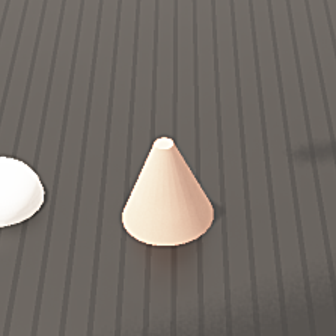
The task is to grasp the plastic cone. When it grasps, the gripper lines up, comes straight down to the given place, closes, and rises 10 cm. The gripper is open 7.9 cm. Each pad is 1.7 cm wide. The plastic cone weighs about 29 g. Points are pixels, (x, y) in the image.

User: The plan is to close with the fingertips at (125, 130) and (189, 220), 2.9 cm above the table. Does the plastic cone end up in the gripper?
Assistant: Yes
